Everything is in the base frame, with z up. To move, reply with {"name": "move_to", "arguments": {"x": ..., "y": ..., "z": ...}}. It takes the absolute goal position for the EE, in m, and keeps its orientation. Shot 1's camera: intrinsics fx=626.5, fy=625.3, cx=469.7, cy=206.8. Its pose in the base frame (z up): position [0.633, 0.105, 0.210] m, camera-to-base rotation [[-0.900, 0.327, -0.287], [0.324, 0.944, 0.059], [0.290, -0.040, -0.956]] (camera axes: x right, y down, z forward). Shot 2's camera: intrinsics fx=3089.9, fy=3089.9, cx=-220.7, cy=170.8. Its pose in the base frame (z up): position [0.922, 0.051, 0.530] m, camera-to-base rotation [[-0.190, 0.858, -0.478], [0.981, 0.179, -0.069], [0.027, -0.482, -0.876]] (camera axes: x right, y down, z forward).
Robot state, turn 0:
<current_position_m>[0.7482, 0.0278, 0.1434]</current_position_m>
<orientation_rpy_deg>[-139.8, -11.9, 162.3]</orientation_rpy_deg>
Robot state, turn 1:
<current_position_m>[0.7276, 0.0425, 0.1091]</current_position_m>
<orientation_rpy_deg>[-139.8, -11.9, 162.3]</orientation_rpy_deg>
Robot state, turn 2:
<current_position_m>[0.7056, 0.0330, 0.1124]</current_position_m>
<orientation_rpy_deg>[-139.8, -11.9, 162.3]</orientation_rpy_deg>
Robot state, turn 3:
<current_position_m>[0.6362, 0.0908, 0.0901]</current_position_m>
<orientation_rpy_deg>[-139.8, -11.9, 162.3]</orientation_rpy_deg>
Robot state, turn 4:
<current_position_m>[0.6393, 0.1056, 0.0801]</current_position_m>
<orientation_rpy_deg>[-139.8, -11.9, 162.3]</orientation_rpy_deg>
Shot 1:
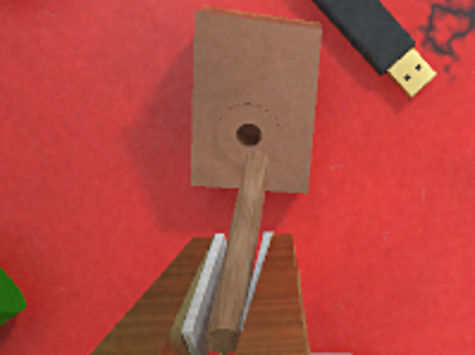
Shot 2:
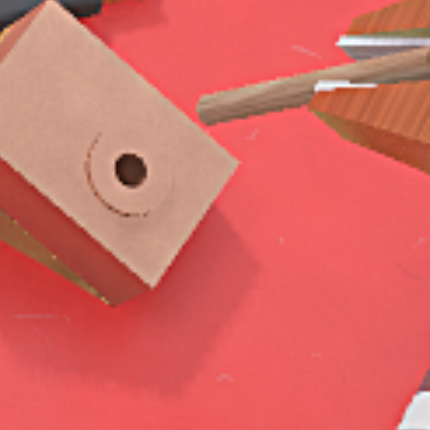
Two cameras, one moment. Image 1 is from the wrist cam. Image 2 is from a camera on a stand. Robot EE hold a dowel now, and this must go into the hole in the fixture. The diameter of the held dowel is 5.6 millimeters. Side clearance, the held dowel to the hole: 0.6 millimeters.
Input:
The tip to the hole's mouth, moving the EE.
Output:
{"name": "move_to", "arguments": {"x": 0.6389, "y": 0.0948, "z": 0.0529}}

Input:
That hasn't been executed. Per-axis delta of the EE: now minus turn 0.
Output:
[-0.1089, 0.0778, -0.0633]
